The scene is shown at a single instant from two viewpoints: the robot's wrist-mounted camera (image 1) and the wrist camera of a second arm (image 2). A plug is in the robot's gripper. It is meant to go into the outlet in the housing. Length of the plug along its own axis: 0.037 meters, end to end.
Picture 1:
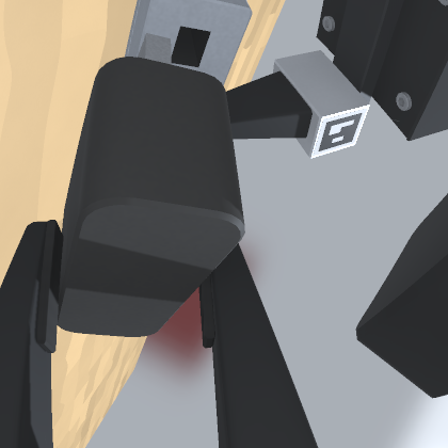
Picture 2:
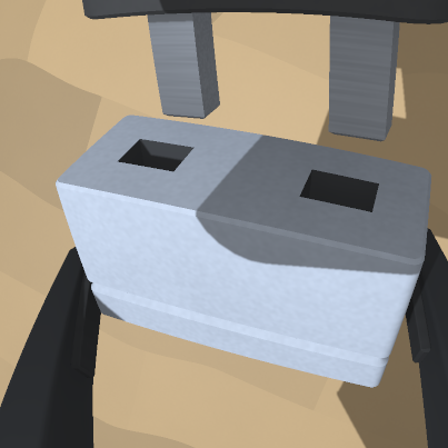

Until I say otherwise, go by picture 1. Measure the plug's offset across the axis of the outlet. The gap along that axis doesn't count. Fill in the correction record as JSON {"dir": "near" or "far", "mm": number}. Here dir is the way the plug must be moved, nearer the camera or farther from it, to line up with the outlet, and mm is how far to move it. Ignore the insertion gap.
{"dir": "far", "mm": 2.6}
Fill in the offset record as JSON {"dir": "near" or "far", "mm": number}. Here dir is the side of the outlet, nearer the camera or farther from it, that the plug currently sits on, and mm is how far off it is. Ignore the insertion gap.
{"dir": "near", "mm": 2.6}
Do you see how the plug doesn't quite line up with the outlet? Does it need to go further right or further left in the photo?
It needs to go further right.
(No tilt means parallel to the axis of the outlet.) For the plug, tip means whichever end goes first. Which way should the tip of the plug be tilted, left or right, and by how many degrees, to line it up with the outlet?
Left, 3 degrees
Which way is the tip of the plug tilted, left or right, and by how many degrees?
Right, 3 degrees
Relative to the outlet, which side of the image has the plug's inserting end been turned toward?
Right
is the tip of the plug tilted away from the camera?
no
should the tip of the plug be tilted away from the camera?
yes
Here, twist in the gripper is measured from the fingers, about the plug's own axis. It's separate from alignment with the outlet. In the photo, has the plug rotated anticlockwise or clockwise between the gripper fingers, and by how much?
It has rotated 19° clockwise between the fingers.
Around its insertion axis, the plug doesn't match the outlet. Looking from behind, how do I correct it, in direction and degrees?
Counter-clockwise by 5°
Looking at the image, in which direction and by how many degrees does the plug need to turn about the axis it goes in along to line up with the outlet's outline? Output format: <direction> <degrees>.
counterclockwise 5
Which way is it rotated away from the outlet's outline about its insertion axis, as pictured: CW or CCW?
CW
